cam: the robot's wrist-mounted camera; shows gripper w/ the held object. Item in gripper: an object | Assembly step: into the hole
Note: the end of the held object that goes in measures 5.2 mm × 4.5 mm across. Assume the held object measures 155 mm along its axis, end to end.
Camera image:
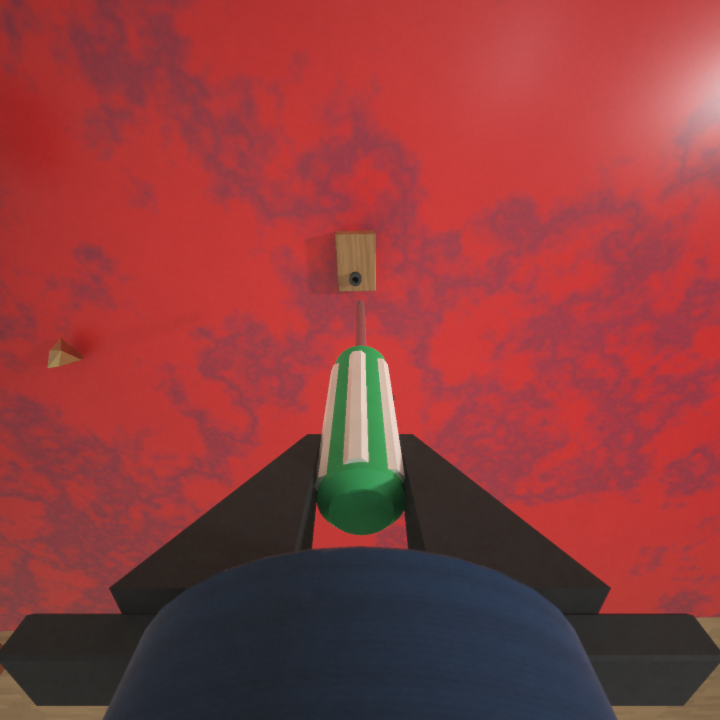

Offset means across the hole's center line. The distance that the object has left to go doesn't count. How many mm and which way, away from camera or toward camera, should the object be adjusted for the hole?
3.1 mm away from the camera.
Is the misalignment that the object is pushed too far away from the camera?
No
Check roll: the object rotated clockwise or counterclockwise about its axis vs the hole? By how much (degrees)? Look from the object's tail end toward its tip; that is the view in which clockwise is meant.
Unclear from this view: somewhere between 10° clockwise and 25° counterclockwise. I'd look again from closer, or from another side.
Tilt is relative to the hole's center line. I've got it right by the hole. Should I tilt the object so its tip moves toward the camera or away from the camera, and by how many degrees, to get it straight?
Tip toward the camera, 2°
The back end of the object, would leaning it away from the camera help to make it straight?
Yes
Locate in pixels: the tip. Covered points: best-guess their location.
(360, 303)
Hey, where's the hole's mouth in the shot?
(355, 280)
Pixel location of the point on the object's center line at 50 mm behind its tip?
(360, 334)
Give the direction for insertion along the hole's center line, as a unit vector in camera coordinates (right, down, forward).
[0.02, -0.47, 0.88]
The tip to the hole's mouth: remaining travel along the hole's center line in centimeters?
Hard to tell at this size: probably 5.00 to 7.90 cm. A closer look would help.
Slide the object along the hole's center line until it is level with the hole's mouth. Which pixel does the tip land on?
(362, 276)
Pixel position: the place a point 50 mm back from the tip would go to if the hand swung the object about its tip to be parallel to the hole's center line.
(358, 336)
